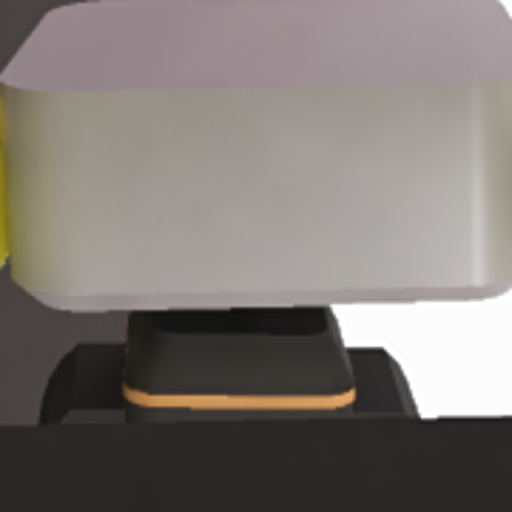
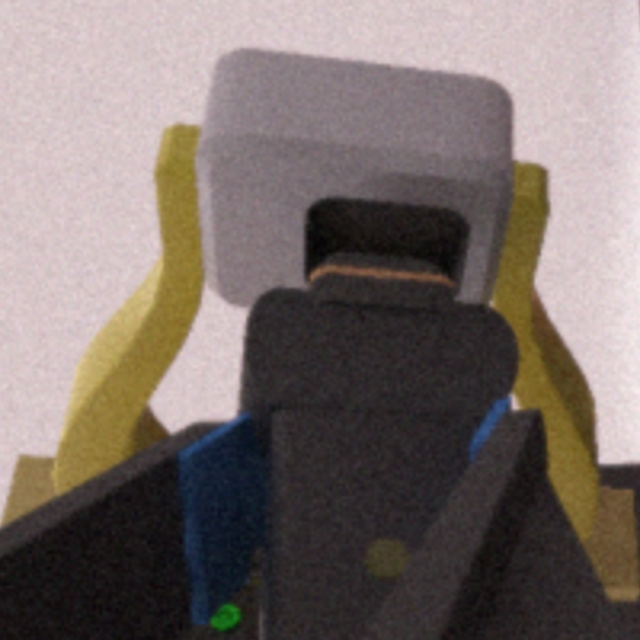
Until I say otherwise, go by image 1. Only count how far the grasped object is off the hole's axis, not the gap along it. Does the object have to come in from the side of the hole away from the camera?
No

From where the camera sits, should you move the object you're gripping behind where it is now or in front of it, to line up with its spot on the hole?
Behind

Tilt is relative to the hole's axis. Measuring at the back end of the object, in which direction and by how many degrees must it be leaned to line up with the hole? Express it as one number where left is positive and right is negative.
-4°

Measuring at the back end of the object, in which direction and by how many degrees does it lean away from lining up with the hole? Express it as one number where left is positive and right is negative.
+4°

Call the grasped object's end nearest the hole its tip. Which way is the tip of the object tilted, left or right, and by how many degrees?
Right, 4 degrees

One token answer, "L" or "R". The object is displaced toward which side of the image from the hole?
R

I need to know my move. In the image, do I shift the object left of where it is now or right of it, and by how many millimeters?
Left of it, 1 mm

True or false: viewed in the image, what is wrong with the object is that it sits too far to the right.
True
